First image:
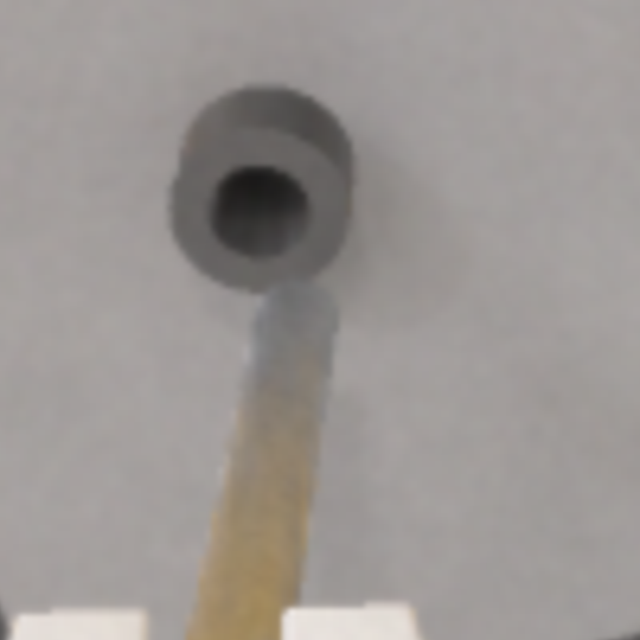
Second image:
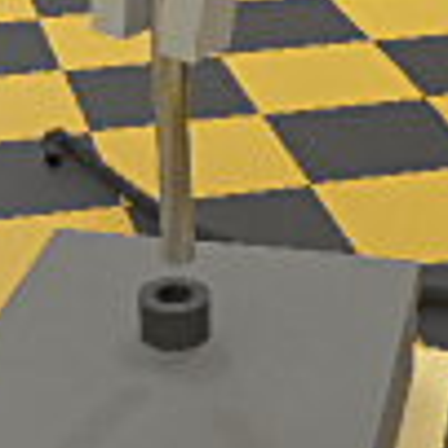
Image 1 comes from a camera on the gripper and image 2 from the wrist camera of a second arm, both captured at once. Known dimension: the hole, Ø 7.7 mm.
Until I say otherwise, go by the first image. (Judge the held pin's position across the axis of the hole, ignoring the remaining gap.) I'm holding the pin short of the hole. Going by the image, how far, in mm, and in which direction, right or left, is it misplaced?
3.9 mm, right
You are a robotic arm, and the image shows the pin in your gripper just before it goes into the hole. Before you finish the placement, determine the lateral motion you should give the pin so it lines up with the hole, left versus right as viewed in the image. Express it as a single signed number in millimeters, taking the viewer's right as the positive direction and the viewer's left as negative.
-3.9 mm
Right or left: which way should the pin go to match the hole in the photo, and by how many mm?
Left, 3.9 mm
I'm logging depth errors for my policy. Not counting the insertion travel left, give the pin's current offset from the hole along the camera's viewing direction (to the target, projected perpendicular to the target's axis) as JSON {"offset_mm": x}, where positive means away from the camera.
{"offset_mm": 2.8}
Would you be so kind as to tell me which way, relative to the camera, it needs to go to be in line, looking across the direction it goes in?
Toward the camera
